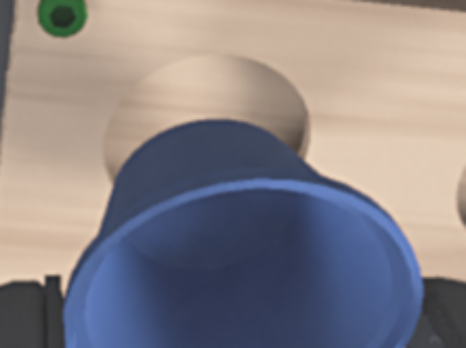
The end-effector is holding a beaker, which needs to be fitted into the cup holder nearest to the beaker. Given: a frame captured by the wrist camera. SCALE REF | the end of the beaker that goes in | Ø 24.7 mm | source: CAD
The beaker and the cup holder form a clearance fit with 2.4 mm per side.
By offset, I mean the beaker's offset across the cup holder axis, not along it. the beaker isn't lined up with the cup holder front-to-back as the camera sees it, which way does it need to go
back, away from the camera
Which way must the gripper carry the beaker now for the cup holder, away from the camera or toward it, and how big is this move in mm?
Away from the camera, 1.4 mm.
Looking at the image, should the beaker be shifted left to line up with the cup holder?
No
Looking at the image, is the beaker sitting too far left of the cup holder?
Yes
